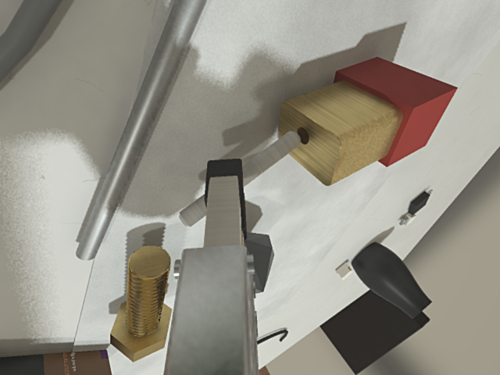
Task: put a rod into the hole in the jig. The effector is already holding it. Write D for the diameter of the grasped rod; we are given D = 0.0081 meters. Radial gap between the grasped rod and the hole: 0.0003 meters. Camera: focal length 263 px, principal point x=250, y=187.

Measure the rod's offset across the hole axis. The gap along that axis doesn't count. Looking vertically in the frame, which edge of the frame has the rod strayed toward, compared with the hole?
The top edge
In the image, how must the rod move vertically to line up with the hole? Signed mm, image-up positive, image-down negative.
-0.8 mm
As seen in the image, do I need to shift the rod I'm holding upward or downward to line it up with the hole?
downward
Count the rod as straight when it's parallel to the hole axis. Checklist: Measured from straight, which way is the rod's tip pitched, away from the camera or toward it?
The tip is pitched 11° toward the camera.
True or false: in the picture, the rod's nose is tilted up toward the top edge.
True
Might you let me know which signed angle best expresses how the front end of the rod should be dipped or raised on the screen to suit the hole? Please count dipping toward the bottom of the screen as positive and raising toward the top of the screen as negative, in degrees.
+13°
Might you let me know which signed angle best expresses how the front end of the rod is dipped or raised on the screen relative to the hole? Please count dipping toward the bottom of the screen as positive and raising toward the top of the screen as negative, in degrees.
-13°
